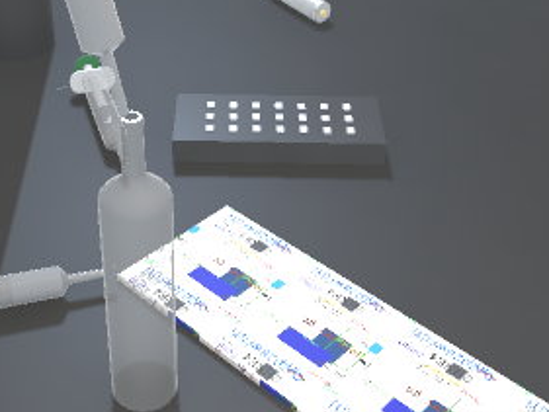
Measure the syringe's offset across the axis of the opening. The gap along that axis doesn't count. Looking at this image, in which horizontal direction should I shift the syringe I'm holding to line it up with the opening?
To the right.
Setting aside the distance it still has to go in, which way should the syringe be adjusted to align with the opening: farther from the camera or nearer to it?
Farther
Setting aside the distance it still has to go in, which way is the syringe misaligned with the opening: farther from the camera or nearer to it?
Nearer
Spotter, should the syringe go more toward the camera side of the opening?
No
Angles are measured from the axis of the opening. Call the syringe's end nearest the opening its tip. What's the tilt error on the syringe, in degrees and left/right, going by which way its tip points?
12° right
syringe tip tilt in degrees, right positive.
12
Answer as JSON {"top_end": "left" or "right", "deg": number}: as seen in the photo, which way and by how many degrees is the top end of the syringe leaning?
{"top_end": "left", "deg": 12}
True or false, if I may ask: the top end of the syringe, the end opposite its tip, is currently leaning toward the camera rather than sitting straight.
False
